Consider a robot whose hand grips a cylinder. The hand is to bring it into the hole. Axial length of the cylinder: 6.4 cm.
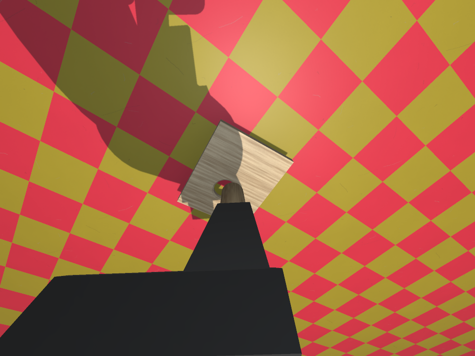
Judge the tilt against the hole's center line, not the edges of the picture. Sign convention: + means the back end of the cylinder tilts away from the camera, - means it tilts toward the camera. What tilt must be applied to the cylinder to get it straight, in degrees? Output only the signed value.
+15.4

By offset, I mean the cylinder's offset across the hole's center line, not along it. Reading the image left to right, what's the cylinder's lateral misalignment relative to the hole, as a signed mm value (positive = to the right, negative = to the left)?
+6.1 mm

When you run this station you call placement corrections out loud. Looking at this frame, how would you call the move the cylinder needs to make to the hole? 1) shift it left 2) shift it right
1

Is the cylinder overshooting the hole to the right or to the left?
right
